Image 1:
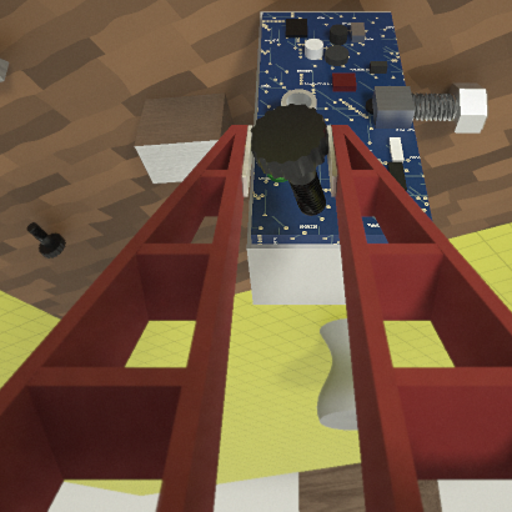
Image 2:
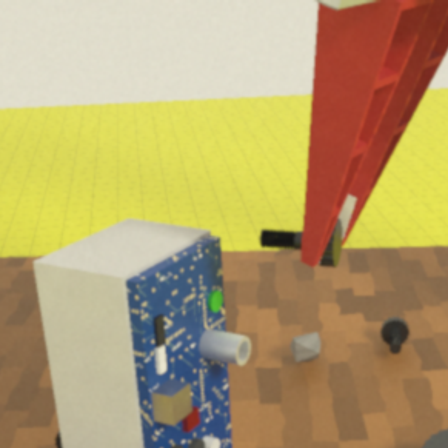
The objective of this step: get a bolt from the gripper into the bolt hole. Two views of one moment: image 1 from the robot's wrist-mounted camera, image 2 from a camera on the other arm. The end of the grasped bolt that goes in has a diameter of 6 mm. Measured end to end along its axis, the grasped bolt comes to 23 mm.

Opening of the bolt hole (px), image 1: [299, 101]
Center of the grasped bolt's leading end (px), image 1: [312, 204]
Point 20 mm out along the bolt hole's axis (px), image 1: [300, 43]
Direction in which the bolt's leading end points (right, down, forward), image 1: [0.23, 0.64, 0.73]
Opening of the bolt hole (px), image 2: [243, 350]
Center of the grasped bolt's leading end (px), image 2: [261, 238]
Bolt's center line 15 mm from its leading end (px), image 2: [310, 241]
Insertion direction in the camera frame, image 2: [-0.89, -0.21, 0.41]
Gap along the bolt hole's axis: 10 mm
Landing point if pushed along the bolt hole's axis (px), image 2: [234, 233]
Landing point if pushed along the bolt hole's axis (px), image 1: [311, 229]
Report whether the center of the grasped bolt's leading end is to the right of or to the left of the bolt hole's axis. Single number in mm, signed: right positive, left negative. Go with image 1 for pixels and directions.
+4
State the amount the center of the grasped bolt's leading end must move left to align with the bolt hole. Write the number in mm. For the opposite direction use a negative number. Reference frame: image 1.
+4
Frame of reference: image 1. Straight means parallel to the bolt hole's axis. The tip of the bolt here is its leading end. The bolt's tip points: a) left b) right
b
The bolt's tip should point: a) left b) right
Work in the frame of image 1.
a
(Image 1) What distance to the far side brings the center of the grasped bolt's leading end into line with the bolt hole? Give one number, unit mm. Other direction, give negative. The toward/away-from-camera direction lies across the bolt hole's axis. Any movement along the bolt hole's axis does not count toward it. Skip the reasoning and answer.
+40
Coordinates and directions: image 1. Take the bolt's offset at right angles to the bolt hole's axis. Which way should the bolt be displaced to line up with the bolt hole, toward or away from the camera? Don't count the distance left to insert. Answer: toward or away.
away
